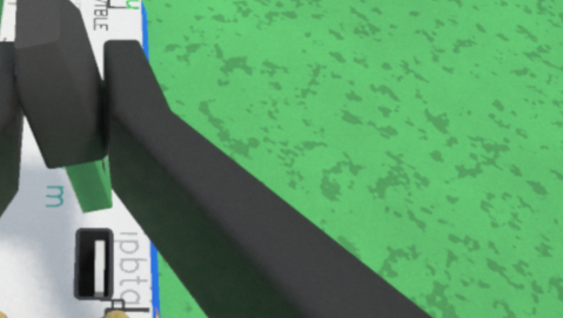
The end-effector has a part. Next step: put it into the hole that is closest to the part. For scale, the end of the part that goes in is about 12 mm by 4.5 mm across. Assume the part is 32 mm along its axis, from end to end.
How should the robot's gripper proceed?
Tilt the part's back end 14° to the right, pivoting on its leading end. Twist it 3° clockwise, as seen from its back end. Then slide it straight in.
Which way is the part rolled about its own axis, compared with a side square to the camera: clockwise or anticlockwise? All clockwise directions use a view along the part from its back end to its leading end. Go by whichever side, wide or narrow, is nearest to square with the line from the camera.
Clockwise
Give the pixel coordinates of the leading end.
(96, 178)
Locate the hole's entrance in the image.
(94, 262)
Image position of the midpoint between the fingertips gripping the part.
(63, 79)
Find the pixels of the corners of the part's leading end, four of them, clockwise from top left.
(79, 150), (109, 145), (113, 209), (82, 214)
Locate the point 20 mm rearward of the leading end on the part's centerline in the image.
(61, 83)
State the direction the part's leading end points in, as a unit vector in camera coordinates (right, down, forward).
[0.19, 0.71, 0.68]
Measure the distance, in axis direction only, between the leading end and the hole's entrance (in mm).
21.1 mm
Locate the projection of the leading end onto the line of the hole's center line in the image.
(95, 178)
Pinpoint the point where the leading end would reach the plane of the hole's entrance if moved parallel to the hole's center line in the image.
(94, 262)
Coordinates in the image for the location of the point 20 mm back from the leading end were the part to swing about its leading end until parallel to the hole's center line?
(98, 80)
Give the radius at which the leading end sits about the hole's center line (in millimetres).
0.1 mm
